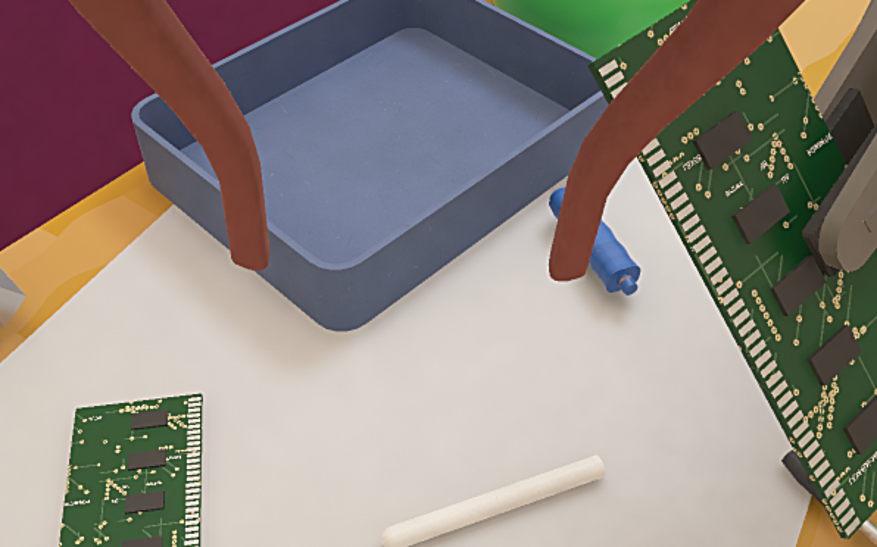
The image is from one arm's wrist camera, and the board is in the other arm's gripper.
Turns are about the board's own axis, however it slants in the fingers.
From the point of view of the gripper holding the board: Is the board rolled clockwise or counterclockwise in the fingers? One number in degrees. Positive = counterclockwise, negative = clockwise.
-22
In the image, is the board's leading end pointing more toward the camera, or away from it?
toward
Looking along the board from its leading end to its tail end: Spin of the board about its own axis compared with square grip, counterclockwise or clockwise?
counterclockwise
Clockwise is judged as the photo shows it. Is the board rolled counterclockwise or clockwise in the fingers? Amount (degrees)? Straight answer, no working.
counterclockwise, 22°
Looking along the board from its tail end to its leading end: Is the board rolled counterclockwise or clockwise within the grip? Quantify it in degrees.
clockwise, 22°
